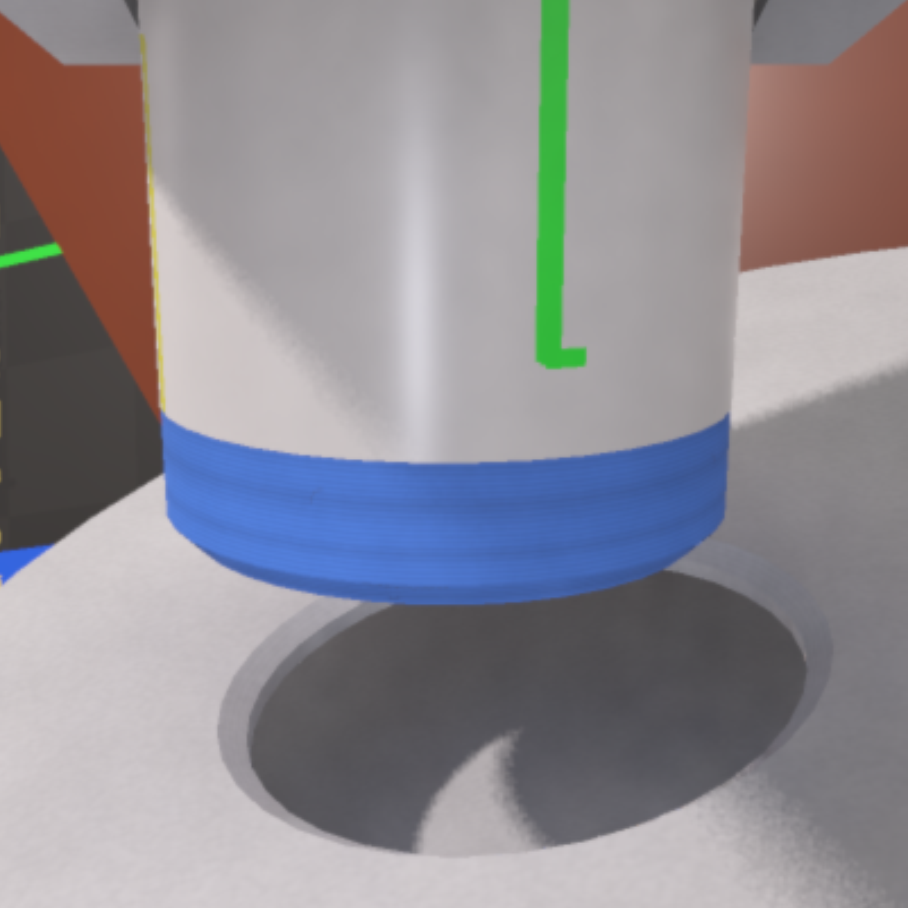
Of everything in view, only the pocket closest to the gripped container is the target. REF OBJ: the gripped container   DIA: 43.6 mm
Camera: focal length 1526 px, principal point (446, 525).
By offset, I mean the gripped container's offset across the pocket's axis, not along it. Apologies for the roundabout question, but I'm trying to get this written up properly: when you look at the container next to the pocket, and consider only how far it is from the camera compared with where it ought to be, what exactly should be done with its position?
Move it closer to the camera

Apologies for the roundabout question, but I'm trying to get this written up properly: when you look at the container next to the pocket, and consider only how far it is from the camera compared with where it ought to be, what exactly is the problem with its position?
It's too far from the camera

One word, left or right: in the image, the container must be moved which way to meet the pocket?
right

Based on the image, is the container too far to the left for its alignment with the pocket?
Yes

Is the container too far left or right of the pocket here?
left

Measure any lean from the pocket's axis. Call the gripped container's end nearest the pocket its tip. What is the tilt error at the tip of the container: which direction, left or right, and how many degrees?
Left, 11°

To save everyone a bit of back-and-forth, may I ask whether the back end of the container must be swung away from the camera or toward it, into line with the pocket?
Toward

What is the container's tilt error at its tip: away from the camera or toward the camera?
The tip is off by 8° toward the camera.
